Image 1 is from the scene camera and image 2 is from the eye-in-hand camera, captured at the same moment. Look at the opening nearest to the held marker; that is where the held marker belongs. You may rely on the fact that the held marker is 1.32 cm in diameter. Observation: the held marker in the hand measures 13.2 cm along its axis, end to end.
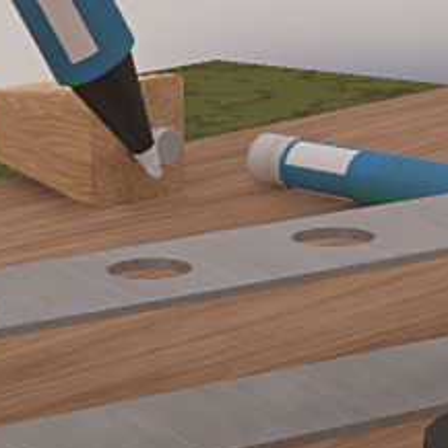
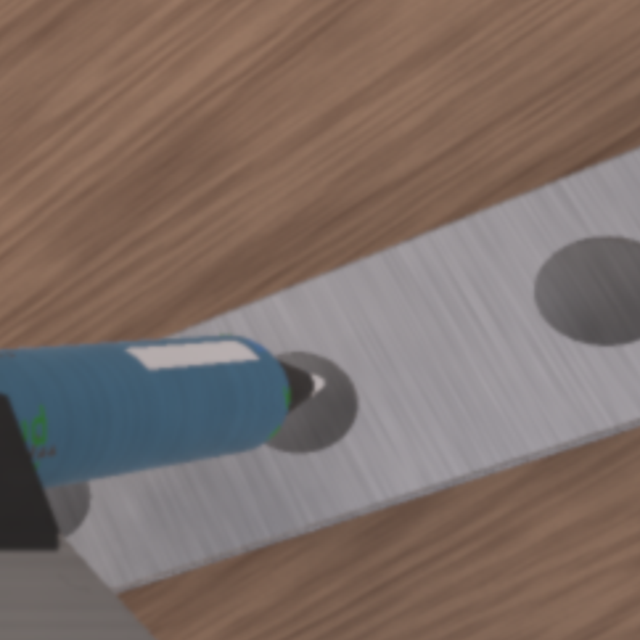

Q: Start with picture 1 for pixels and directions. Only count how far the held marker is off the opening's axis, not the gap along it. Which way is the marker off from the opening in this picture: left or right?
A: right

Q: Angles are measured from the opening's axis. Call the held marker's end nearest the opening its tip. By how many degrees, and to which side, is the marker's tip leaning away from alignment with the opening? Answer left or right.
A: 25 degrees, right

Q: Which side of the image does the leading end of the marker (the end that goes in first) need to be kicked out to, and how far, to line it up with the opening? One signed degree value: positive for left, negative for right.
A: 25°

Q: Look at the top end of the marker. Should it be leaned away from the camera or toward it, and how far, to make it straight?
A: Away from the camera, 16 degrees

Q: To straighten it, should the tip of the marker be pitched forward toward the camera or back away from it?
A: The tip should be pitched forward toward the camera.
